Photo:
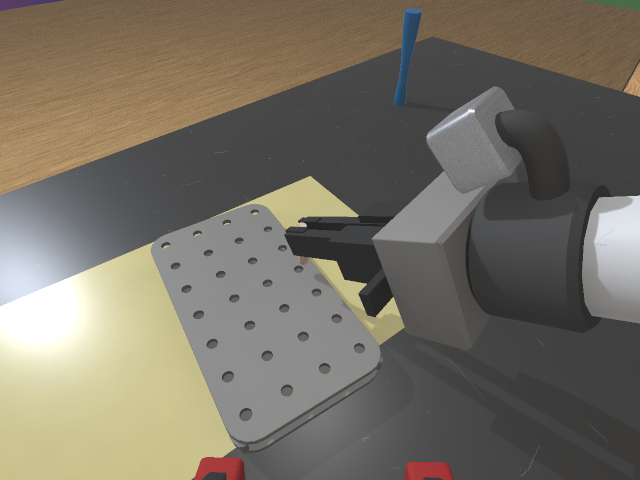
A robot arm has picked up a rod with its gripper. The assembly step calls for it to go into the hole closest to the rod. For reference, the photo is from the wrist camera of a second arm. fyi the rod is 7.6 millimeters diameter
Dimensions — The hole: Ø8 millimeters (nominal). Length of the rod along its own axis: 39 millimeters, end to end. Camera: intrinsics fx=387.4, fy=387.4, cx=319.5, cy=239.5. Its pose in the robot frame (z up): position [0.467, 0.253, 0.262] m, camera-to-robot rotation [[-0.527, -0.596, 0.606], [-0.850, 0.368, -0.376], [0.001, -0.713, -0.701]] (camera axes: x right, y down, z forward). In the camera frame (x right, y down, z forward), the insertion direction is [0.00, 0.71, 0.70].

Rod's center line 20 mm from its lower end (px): (302, 244)
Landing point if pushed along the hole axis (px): (304, 269)

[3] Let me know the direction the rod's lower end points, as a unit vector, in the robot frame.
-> [0.00, -0.01, -1.00]

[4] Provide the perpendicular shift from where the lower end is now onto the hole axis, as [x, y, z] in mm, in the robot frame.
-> [2.9, 3.5, 0.0]

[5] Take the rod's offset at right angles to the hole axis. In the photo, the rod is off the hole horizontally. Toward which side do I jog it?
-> The left side

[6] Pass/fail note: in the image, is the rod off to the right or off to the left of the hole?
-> Off to the right

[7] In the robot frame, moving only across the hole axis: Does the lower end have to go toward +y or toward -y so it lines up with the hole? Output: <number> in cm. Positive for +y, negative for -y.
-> 0.35

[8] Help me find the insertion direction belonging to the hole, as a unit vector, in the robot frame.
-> [0.00, 0.00, -1.00]

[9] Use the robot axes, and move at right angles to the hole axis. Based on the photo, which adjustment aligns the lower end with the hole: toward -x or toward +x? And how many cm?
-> +x, 0.29 cm
